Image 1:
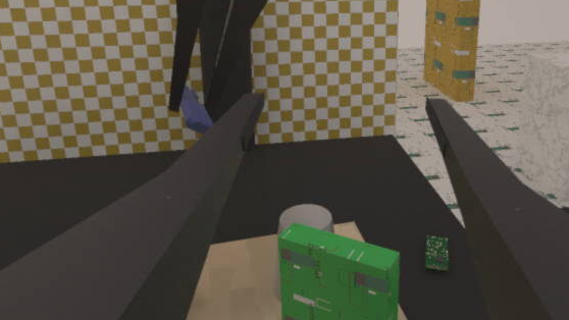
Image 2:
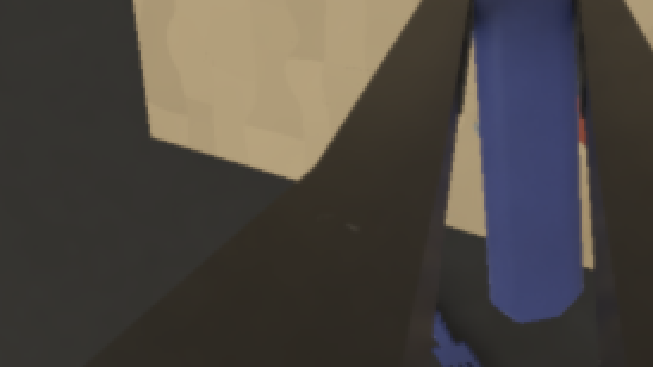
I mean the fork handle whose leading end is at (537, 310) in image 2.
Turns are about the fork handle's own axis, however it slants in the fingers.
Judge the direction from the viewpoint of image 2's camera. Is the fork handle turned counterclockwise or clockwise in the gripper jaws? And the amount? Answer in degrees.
14° counterclockwise
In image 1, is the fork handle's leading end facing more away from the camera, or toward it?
Toward
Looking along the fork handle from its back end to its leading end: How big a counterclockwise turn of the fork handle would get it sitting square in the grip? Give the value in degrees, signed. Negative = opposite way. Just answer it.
-14
